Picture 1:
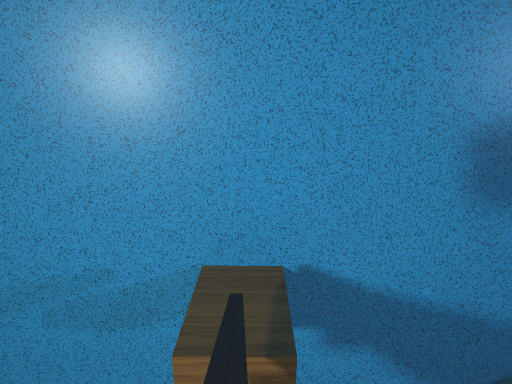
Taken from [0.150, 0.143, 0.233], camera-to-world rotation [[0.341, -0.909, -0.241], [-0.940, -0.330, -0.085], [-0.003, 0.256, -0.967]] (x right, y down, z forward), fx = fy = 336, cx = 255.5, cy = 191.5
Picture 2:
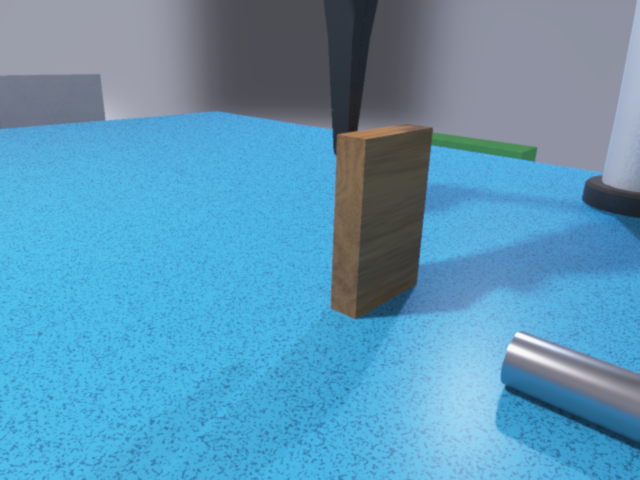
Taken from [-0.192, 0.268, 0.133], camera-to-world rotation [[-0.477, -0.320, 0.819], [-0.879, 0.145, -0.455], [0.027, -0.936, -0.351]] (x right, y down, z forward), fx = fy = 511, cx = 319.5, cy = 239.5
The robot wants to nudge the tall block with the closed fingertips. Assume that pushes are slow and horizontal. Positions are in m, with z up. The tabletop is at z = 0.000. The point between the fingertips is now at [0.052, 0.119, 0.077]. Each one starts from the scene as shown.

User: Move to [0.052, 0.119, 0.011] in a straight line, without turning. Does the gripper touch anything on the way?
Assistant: No.

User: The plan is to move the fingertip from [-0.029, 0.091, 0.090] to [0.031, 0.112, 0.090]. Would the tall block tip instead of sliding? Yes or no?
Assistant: Yes

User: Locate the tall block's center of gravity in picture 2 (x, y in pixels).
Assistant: [381, 218]
